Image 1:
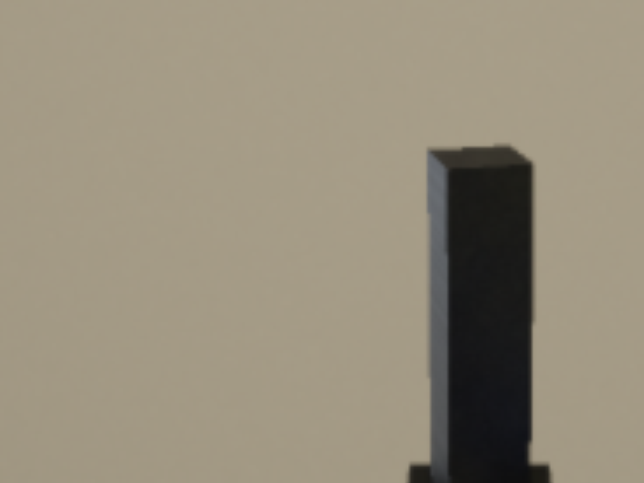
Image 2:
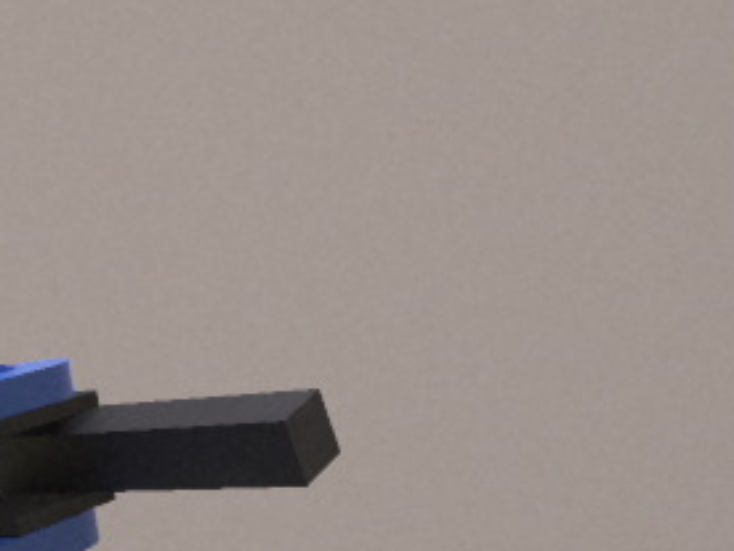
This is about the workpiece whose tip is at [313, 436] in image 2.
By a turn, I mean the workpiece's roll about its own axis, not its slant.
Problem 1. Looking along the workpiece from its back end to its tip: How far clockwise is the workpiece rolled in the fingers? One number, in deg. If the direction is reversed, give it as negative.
15
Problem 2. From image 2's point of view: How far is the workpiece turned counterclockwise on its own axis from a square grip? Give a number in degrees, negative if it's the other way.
15
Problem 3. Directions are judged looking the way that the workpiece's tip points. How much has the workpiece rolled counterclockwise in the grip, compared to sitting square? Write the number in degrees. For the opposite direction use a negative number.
-15
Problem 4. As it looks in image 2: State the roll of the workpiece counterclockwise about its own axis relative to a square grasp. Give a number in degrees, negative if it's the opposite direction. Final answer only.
15
